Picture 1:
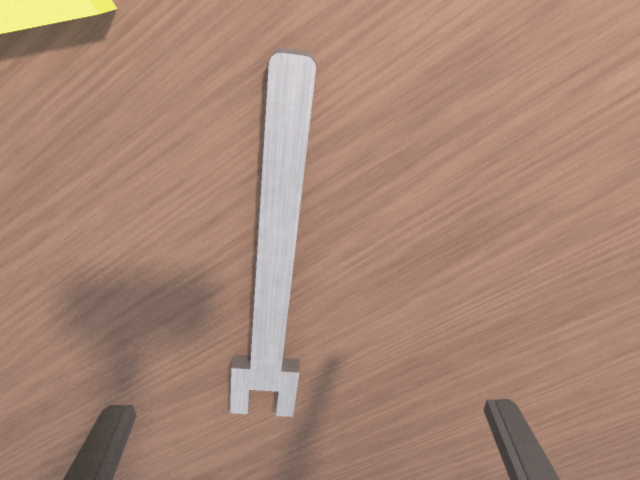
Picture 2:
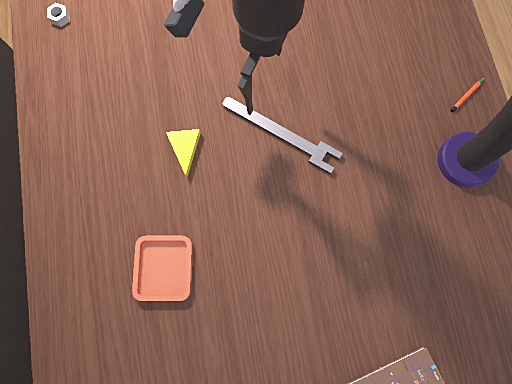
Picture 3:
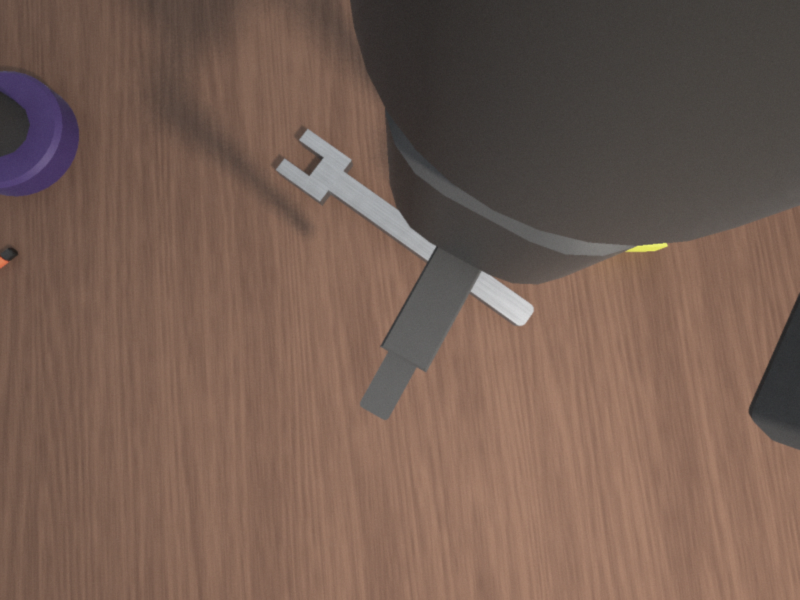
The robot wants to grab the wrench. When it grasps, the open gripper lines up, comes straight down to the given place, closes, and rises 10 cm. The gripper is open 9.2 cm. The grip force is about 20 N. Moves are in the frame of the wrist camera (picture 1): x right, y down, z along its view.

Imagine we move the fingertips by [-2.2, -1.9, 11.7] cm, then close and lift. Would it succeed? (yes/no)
yes

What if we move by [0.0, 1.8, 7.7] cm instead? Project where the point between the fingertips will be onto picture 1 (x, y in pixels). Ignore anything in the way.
[314, 381]

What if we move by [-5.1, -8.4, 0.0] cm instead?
[119, 89]

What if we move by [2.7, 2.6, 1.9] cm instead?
[402, 468]

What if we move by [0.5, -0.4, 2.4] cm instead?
[330, 366]
